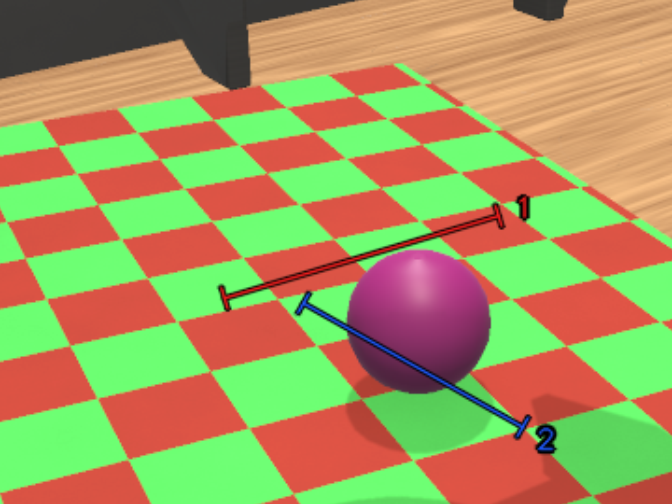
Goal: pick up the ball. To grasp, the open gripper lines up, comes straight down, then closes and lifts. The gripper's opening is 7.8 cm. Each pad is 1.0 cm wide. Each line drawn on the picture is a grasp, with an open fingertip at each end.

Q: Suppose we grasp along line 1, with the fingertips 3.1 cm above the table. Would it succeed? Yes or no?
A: No
